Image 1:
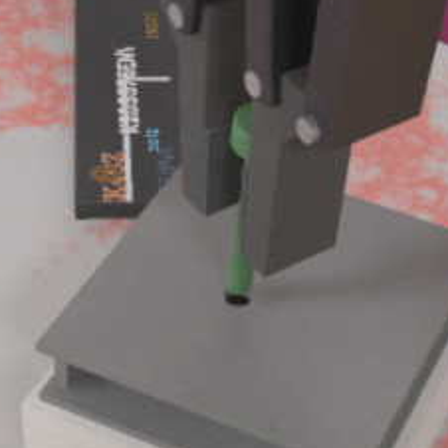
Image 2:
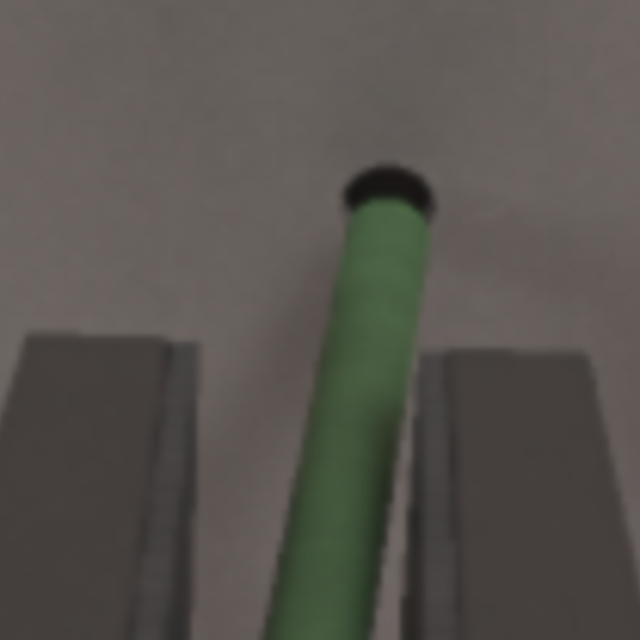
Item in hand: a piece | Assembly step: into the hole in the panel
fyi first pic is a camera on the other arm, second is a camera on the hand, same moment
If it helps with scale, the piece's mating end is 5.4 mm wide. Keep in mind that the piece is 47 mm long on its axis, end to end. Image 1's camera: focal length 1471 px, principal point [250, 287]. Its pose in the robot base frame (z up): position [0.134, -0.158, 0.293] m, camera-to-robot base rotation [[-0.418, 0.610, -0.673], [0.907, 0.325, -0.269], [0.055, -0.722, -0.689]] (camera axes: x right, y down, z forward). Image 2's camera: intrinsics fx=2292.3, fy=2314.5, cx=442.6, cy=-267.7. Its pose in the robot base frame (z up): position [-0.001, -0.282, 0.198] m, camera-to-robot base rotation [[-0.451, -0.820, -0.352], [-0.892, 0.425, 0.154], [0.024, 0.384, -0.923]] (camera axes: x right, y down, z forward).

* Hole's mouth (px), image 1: [238, 296]
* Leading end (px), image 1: [239, 285]
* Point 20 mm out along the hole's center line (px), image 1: [243, 226]
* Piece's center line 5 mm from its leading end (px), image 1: [241, 269]
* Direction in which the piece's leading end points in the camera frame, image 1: [-0.11, 0.66, 0.75]
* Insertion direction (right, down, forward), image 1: [-0.05, 0.72, 0.69]
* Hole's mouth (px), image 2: [387, 206]
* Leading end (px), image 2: [387, 237]
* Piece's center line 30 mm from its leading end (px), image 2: [326, 584]
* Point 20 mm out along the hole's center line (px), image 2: [388, 413]
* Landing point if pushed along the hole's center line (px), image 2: [387, 206]
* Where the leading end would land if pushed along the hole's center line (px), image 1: [238, 296]

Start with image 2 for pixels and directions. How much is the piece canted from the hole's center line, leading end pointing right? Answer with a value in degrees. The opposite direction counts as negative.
6

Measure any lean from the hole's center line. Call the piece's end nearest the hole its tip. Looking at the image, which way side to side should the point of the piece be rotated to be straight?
Left

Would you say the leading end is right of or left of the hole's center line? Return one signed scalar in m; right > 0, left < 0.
0.000
